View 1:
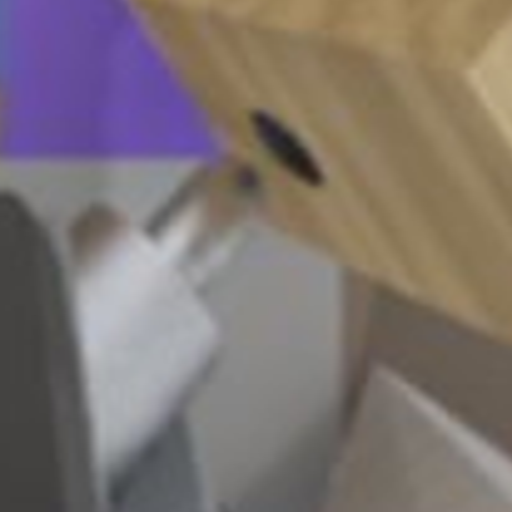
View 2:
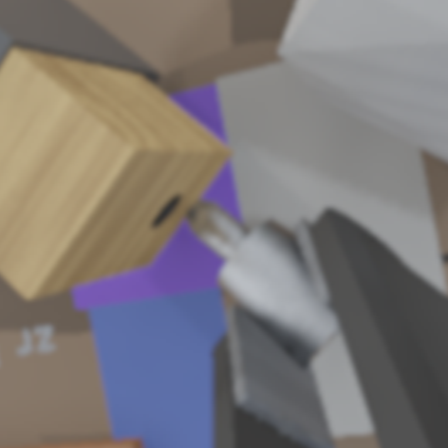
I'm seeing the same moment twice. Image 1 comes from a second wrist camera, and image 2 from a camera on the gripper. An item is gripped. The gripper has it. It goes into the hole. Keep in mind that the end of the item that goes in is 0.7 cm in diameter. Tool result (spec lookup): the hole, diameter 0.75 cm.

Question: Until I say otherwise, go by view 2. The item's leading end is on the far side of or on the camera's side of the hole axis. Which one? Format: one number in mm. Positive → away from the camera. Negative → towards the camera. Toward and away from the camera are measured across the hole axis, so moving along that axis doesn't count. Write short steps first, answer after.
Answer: View 2: leading end at [193, 208], hole at [166, 211]
View 1: leading end at [249, 174], hole at [286, 148]
Let g be the gap along the axis, d the offset away from view 2's camera, and s the offset downward in view 2
s ≈ -3.5 mm
In view 2 it looks 3.3 mm out along the axis: 0.97 g + 0.26 d = 3.3
In view 1 it looks -0.8 mm across the axis (right is positive): -0.75 d - 0.67 s = -0.8
Solving: g = 2.3 mm, d = 4.2 mm
=> +4.2
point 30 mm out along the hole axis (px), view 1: [36, 426]
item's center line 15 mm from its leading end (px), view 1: [134, 302]
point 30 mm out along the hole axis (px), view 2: [297, 323]
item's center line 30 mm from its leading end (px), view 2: [323, 316]
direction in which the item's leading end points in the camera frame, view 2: [-0.73, -0.63, 0.26]
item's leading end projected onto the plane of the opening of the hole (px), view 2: [183, 200]
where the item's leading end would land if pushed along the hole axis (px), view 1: [265, 156]
